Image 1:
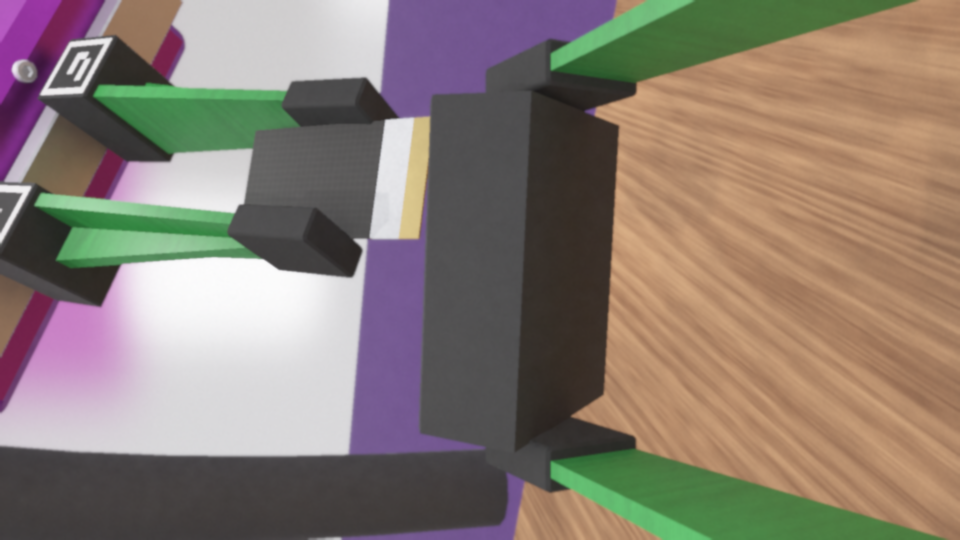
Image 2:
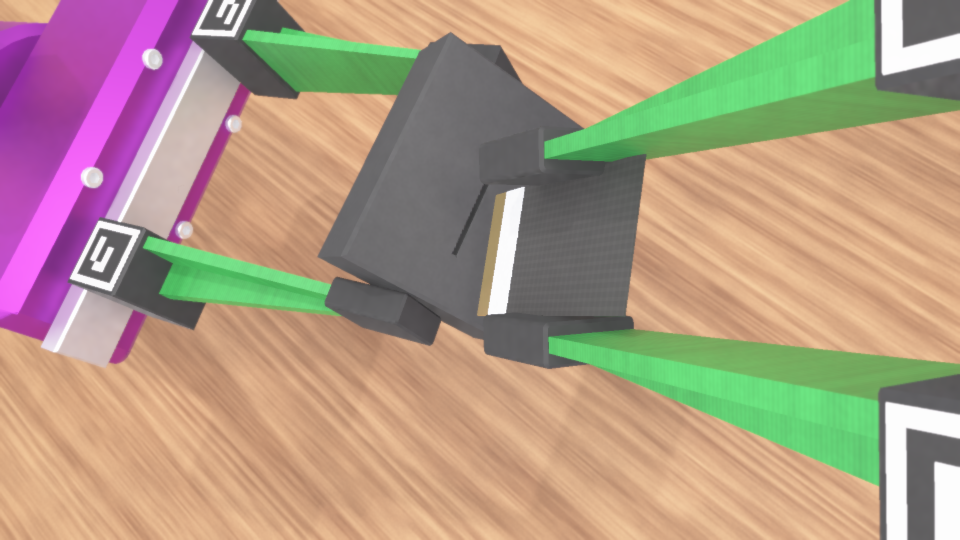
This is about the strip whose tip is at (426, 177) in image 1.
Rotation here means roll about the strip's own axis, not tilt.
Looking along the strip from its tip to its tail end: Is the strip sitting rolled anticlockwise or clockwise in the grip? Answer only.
anticlockwise
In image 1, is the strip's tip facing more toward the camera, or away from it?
toward
